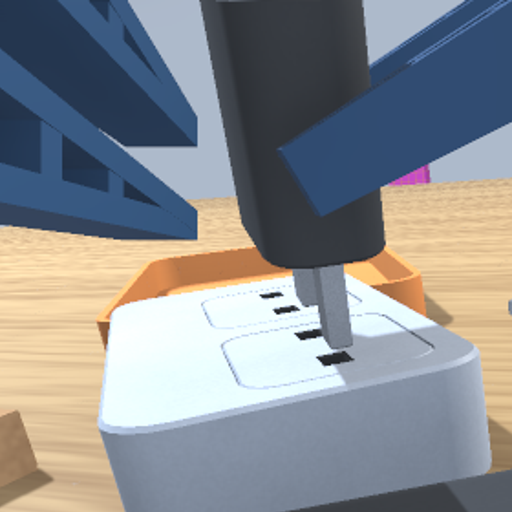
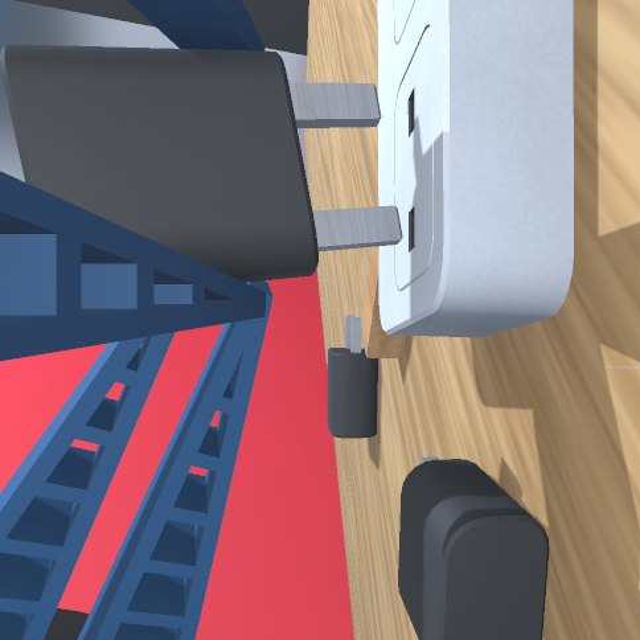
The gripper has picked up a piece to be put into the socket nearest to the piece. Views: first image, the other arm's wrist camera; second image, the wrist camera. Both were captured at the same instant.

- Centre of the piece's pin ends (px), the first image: x=323, y=320
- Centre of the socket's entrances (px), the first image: x=321, y=345
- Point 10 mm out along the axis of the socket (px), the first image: x=312, y=293
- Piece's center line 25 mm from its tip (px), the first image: x=303, y=184
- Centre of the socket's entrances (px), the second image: x=411, y=171
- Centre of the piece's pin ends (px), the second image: x=388, y=165
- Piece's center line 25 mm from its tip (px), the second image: x=243, y=171
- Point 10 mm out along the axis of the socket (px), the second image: x=357, y=164
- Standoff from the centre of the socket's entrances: 5 mm
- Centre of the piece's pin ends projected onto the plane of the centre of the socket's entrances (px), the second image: x=412, y=169
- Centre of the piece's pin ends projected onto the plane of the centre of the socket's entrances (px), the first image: x=327, y=344

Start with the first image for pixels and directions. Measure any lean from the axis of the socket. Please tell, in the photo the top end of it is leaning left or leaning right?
right

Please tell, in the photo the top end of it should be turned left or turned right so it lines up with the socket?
left

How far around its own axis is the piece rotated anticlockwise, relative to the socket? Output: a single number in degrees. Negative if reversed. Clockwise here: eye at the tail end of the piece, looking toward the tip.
0

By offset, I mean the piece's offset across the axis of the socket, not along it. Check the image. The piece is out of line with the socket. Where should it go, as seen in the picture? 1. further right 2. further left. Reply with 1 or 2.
2

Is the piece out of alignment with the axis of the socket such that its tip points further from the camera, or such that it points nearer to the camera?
Further

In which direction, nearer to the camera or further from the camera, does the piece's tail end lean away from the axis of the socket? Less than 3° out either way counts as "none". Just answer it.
Nearer

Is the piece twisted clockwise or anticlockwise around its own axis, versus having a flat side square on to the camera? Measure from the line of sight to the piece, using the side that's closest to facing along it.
Anticlockwise
